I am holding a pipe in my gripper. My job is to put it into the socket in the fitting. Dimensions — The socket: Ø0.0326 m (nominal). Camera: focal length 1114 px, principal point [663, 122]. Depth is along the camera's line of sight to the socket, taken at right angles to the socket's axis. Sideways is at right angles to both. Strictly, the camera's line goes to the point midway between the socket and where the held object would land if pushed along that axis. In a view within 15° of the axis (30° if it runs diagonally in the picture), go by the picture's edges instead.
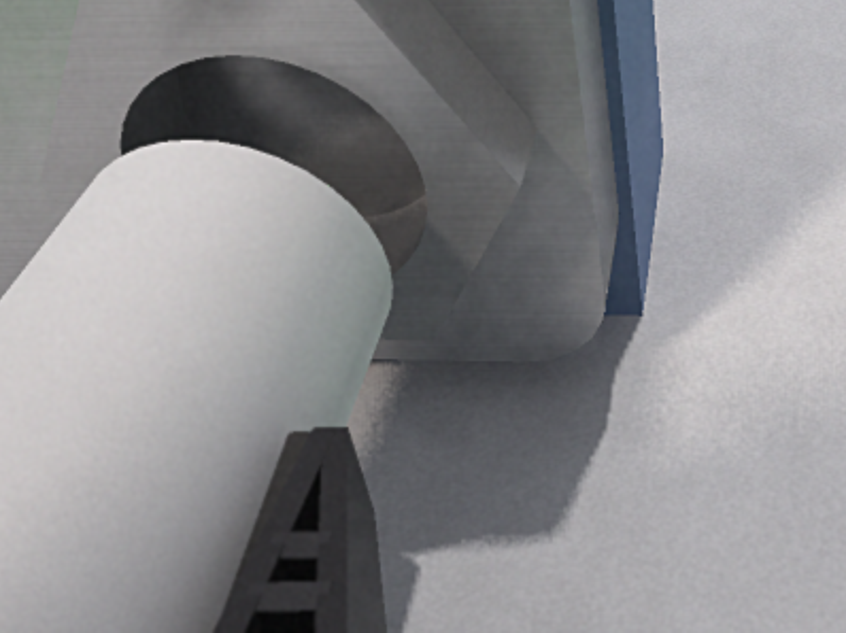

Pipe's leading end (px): [237, 266]
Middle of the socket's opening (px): [275, 186]
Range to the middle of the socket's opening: 12.5 cm
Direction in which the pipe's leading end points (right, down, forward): [0.07, -0.58, 0.81]
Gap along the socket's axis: 7 mm
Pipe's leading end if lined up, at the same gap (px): [248, 231]
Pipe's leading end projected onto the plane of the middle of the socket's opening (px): [263, 219]
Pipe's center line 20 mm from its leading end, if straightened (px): [150, 420]

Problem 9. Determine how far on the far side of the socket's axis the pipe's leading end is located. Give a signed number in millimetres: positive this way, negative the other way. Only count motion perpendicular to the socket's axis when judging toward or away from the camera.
+5

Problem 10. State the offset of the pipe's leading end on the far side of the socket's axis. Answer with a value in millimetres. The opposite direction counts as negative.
+5

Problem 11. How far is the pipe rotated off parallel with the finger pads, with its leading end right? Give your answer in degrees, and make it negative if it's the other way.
+3.3
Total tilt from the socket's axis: 0.5°
